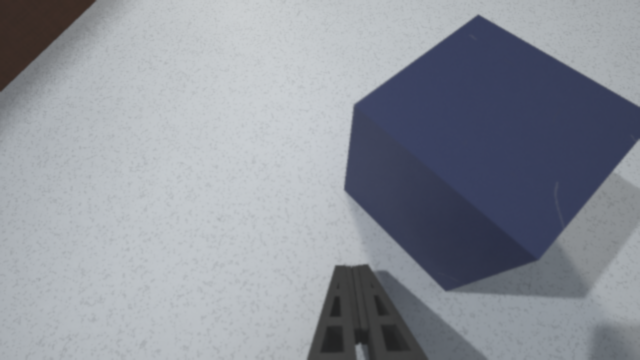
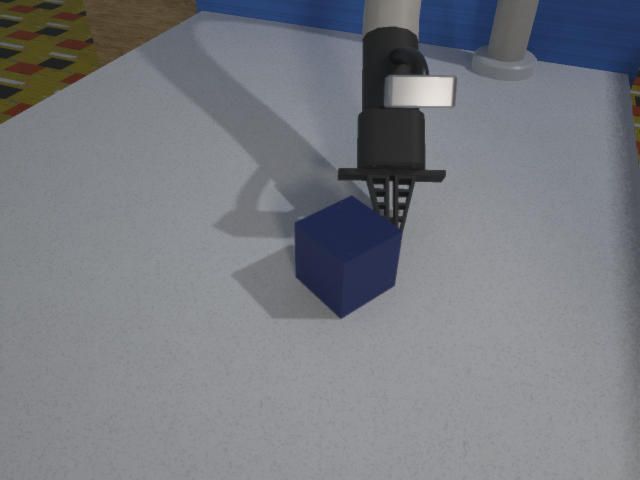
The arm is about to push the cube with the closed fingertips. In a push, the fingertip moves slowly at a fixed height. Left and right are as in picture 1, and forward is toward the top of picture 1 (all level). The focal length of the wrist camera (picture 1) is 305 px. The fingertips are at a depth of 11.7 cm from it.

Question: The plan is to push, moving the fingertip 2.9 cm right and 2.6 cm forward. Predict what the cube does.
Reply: It slides along with almost no turn.

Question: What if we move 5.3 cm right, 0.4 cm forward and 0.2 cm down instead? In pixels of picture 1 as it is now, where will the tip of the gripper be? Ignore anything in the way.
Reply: (488, 262)

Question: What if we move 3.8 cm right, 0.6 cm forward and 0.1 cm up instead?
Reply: (449, 255)
